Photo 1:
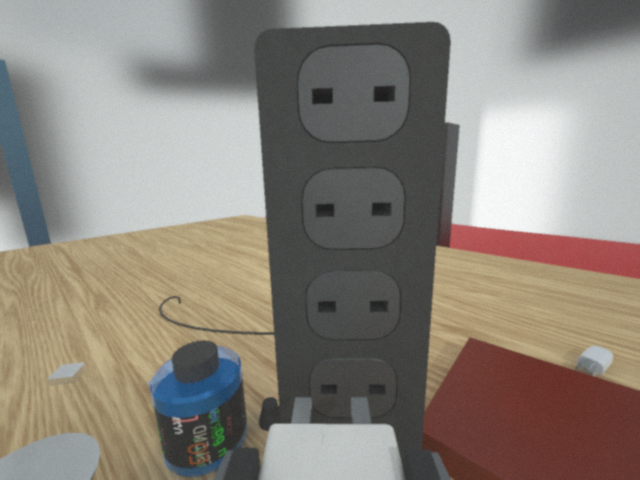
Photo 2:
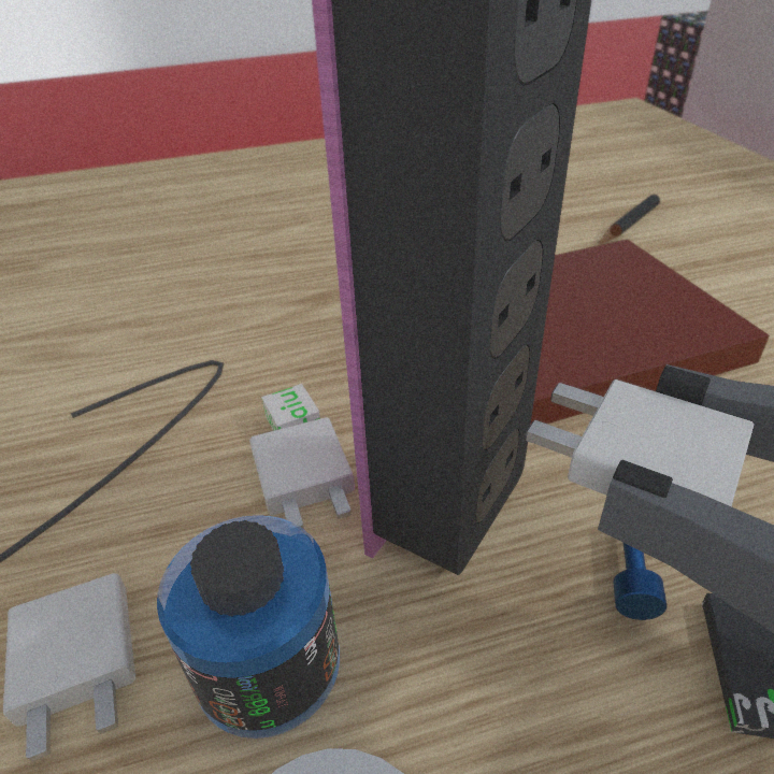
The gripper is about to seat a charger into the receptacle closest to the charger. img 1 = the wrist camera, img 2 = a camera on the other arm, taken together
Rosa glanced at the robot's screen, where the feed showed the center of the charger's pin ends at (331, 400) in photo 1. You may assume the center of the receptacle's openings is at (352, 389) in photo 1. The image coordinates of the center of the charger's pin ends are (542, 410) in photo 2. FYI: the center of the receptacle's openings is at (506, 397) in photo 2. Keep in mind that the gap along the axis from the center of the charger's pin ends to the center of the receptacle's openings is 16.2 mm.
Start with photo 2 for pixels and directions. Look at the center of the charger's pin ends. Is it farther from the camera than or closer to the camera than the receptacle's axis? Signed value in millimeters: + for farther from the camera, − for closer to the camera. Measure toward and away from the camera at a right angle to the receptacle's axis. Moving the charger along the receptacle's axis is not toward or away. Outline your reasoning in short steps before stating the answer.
Photo 2: tip at (542, 410), receptacle at (506, 397)
Photo 1: tip at (331, 400), receptacle at (352, 389)
Let g be the gap along the axis, d the offset away from photo 2's camera, and s the offset downward in photo 2
s ≈ 0.2 mm
In photo 2 it looks 12.2 mm out along the axis: 0.96 g + 0.26 d = 12.2
In photo 1 it looks -9.1 mm across the axis (right is positive): 0.69 d - 0.73 s = -9.1
Solving: g = 16.2 mm, d = -13.0 mm
=> -13.0
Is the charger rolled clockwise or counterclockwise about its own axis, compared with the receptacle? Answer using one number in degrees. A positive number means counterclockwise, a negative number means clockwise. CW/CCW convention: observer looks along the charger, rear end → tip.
0
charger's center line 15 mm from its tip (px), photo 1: (331, 433)
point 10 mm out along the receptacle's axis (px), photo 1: (354, 406)
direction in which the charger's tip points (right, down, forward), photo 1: [0.03, -0.24, 0.97]
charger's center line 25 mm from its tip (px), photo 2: (617, 436)
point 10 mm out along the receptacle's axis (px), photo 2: (533, 406)
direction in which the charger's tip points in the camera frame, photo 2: [-0.85, -0.31, 0.43]
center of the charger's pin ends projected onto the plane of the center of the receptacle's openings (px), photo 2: (497, 394)
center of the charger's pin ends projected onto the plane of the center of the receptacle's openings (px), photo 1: (330, 373)
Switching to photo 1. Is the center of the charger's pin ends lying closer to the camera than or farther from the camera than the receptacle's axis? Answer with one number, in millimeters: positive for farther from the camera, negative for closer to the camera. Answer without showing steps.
-8.9
